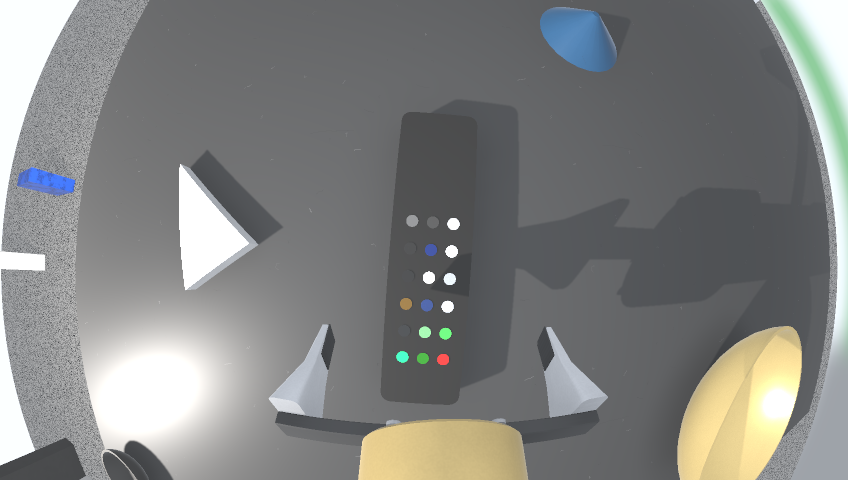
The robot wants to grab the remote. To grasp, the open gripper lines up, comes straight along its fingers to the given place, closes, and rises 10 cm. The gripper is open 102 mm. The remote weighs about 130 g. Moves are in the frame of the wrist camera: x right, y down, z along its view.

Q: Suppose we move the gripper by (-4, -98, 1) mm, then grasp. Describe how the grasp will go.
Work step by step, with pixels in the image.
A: Open fingertips: (326, 132) and (532, 139)
Their height above the table: 59 mm
Way in: clear.
Between the pads: nothing. They close 47 mm short of it.
Answer: The fingers miss it, and close on air.
